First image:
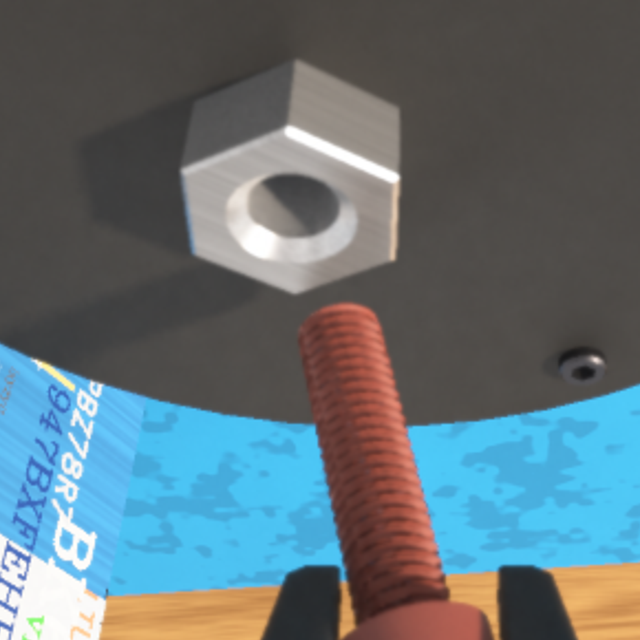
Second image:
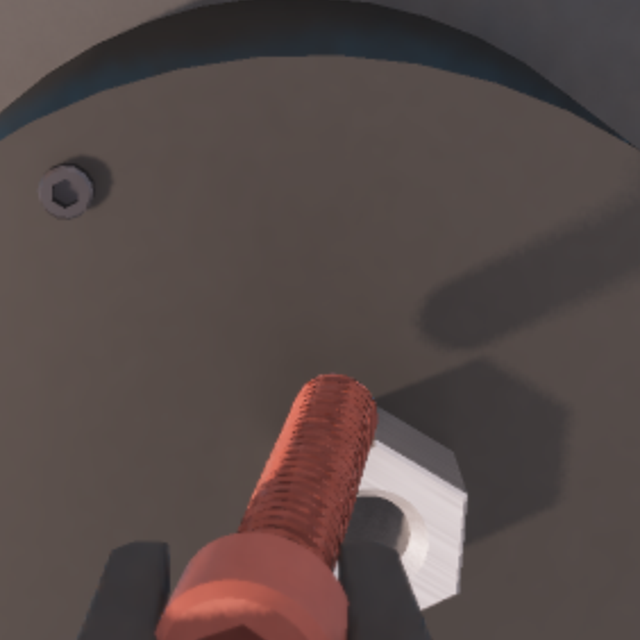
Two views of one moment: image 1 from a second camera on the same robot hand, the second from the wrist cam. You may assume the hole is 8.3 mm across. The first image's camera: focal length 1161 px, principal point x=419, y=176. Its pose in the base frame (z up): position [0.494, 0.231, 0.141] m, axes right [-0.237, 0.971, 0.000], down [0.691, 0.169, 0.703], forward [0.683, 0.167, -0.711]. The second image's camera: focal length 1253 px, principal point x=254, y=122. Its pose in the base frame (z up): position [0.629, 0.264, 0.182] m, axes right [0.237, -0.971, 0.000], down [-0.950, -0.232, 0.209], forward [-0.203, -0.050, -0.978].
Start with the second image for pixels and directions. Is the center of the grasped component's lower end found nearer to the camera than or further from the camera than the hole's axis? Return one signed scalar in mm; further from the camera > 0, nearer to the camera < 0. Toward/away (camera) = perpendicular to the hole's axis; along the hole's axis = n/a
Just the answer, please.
-14.5
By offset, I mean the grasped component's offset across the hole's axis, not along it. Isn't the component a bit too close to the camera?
Yes
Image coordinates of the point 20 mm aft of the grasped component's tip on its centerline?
x=295, y=524
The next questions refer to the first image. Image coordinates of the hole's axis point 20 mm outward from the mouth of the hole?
x=270, y=414
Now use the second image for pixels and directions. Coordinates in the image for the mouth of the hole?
x=369, y=542
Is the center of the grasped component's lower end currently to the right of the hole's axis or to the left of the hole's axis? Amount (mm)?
Left, 1.1 mm
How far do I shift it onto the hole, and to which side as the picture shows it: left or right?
1.1 mm to the right
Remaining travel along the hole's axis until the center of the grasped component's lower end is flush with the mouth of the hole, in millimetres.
1.0 mm
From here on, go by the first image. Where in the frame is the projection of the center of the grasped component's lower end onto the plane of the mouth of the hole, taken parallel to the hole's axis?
x=338, y=321
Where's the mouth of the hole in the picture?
x=291, y=219
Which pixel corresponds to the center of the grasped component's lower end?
x=337, y=329
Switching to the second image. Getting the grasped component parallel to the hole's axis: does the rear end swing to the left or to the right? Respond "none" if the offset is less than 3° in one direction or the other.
Right
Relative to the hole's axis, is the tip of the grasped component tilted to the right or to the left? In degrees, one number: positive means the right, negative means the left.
+13
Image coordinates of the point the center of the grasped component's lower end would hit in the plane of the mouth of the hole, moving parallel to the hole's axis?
x=336, y=406
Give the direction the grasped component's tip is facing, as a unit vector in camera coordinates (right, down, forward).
[0.23, -0.23, 0.95]
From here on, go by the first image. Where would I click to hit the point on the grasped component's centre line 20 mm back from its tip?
x=380, y=512
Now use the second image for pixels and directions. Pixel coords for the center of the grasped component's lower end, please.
x=336, y=410
